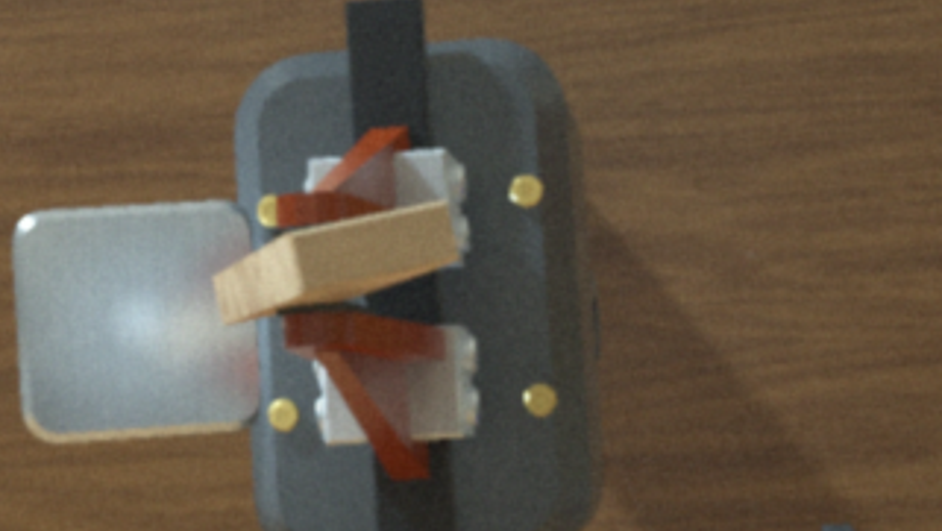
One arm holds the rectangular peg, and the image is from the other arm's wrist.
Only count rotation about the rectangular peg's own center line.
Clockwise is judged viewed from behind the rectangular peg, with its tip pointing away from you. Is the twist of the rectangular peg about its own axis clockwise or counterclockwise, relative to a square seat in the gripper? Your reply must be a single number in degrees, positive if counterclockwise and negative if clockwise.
-10
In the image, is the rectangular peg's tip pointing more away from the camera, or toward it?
toward
